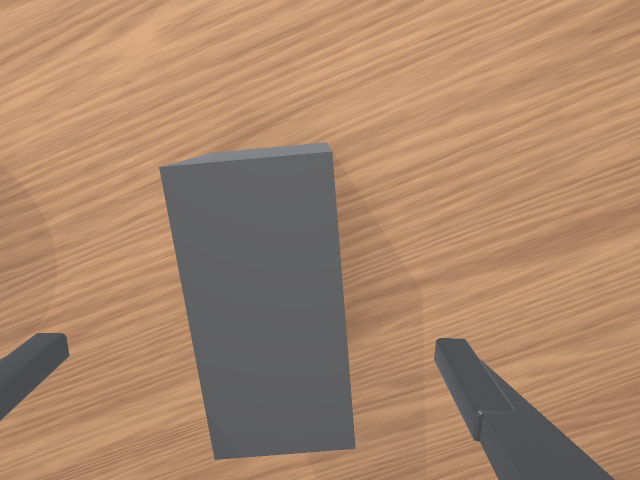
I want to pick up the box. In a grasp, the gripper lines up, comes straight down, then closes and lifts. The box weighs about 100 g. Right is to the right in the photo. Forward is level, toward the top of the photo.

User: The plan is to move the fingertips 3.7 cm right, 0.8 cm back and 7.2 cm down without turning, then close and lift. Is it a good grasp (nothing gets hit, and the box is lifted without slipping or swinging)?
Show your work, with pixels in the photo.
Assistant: Open fingertips: [249, 277] and [472, 281]
Their height above the table: 2.5 cm
Way in: a finger hits the box at [227, 313].
Answer: No

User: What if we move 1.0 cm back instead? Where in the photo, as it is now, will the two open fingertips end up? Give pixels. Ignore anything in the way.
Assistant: [74, 377] and [431, 381]

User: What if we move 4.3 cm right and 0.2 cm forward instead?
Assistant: [228, 339] and [592, 343]

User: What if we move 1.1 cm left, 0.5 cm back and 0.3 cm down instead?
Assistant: [39, 356] and [390, 360]

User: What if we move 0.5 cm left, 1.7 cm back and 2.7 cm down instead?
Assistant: [107, 348] and [394, 352]

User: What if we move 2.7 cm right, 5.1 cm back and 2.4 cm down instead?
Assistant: [205, 437] and [479, 440]

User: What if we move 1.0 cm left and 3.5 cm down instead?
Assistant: [98, 294] and [380, 298]

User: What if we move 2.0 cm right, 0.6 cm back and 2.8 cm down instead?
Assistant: [177, 319] and [467, 323]

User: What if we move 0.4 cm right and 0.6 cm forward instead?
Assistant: [80, 325] and [450, 330]
